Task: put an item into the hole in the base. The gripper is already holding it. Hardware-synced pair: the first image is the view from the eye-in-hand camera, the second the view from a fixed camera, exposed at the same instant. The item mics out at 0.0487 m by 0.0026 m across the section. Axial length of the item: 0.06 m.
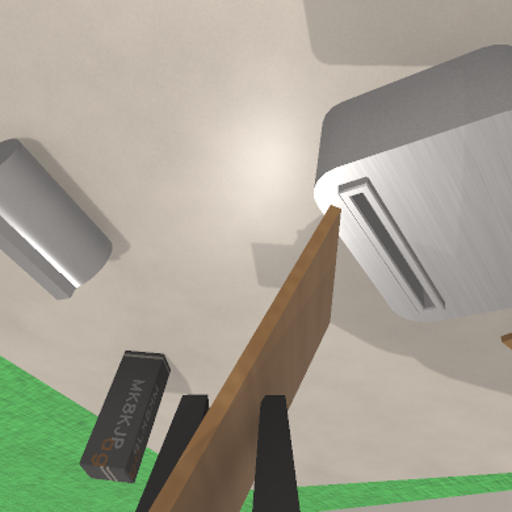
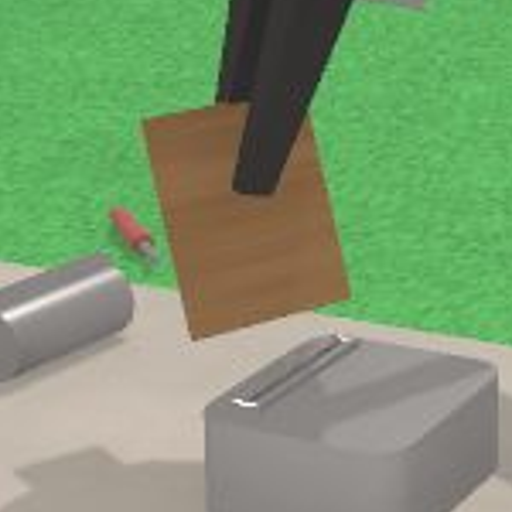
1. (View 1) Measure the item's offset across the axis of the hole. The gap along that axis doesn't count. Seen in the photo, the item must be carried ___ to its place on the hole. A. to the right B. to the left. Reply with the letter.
A
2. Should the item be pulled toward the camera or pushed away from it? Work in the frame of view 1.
pushed
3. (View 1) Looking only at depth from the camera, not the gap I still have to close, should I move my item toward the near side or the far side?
Toward the far side.
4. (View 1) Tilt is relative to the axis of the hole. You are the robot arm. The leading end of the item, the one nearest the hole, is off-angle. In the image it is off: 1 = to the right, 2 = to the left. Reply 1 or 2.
1
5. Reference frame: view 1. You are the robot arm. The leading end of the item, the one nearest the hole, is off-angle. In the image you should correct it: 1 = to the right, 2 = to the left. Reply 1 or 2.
2
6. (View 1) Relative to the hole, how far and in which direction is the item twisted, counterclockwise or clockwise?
It's twisted 30.5° clockwise.
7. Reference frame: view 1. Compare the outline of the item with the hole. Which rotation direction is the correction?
Counterclockwise
